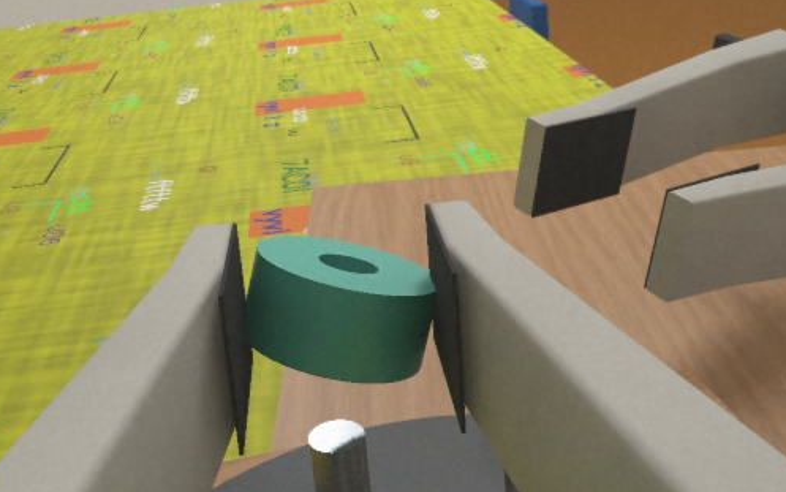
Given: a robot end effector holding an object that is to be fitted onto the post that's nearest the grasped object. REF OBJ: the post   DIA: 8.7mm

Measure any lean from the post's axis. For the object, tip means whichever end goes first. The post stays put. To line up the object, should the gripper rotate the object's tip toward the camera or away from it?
Rotate the tip 8° away from the camera.

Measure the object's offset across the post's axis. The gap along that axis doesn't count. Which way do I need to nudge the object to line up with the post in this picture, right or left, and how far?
Left, 0.8 mm

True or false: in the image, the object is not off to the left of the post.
True

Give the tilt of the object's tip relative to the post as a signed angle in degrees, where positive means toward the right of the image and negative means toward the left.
-18°

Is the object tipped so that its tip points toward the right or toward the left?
Its tip points toward the left.

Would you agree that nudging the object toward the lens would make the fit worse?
No

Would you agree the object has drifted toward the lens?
No
